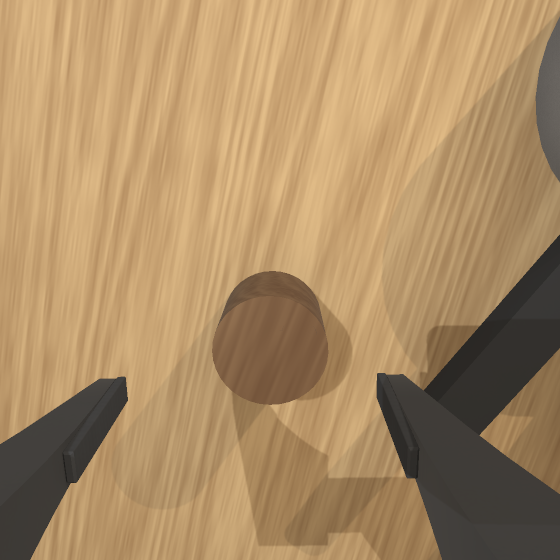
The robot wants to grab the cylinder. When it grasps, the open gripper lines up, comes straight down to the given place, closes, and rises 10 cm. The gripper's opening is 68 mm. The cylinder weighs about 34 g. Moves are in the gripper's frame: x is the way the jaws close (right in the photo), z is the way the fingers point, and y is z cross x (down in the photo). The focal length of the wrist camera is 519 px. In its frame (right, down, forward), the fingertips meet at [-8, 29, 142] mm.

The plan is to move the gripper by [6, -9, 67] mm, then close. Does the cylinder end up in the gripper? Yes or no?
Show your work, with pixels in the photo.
Open fingertips: [190, 290] and [363, 287]
Their height above the table: 21 mm
Way in: clear.
The fingers overlap it by 18 mm from their tips.
They meet a corner or a slope.
That's too steep for friction to hold.
Answer: No
